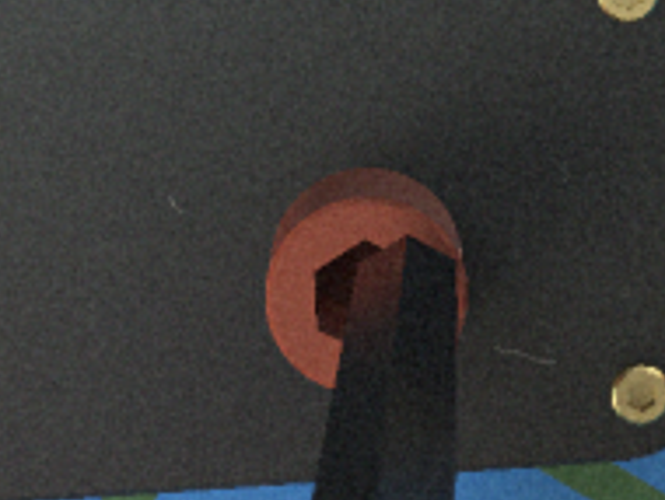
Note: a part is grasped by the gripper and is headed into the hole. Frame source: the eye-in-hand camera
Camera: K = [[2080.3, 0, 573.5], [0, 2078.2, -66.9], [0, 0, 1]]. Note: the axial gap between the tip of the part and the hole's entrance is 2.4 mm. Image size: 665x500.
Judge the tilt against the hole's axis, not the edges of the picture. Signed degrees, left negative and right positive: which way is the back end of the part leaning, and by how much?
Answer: -3°
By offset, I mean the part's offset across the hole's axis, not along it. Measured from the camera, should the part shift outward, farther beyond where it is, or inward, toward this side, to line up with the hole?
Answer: Outward
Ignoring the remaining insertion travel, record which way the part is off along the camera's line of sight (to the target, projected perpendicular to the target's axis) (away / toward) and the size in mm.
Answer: Toward, 1.1 mm
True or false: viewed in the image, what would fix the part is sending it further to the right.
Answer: False
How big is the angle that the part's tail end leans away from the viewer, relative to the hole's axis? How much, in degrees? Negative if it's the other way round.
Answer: 0
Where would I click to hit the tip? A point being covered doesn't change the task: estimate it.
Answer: (408, 287)
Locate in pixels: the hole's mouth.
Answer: (367, 297)
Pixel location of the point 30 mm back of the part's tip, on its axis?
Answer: (392, 441)
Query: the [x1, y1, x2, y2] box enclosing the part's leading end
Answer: [366, 242, 451, 332]
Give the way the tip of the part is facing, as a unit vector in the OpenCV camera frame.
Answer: [-0.05, -0.10, 0.99]
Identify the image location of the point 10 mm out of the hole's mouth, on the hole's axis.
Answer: (367, 340)
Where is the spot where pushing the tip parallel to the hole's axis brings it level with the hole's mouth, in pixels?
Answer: (407, 278)
